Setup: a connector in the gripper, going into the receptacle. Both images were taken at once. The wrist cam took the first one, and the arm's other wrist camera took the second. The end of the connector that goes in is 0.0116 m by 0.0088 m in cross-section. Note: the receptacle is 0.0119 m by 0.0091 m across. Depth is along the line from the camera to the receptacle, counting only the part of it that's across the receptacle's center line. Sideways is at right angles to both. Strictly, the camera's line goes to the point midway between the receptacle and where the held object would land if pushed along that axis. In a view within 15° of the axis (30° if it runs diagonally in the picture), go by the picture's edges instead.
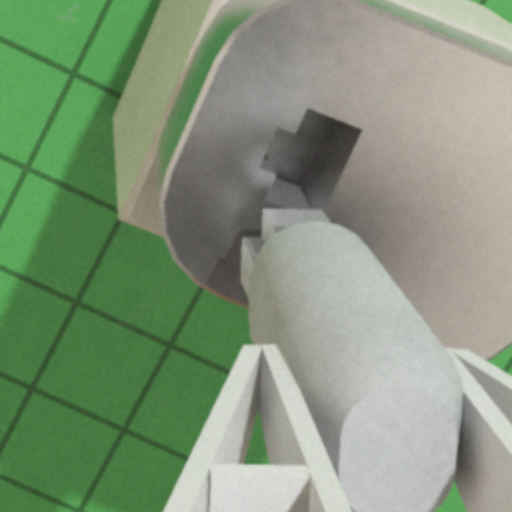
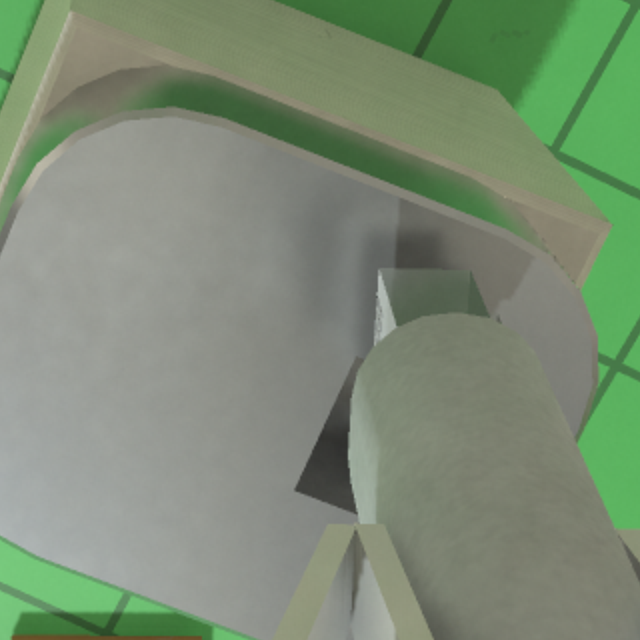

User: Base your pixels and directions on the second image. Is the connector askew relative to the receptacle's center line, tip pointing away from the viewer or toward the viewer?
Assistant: Toward
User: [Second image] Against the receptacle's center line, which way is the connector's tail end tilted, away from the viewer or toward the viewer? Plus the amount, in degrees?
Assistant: Away, 3°
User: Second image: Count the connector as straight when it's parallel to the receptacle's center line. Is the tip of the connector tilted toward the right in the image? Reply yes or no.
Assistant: yes
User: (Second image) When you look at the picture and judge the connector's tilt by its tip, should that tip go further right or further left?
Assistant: The tip should go further left.
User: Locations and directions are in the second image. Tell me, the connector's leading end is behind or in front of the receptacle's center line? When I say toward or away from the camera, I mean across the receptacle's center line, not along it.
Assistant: In front
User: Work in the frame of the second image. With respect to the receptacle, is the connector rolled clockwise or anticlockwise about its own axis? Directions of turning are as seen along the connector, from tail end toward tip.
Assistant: Anticlockwise
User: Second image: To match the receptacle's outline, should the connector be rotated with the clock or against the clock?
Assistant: with
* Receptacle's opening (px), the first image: (313, 165)
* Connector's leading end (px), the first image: (289, 258)
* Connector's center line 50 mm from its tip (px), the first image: (384, 432)
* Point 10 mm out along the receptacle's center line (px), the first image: (327, 190)
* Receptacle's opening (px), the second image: (365, 439)
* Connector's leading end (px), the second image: (419, 342)
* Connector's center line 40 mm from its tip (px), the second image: (505, 607)
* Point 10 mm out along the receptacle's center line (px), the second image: (381, 489)
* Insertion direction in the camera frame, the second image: [0.03, -0.27, 0.96]
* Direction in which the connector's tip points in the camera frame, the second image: [0.05, -0.34, 0.94]
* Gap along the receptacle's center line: 0.49 cm
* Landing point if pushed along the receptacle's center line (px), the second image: (409, 321)
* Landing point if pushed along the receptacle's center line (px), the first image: (284, 244)
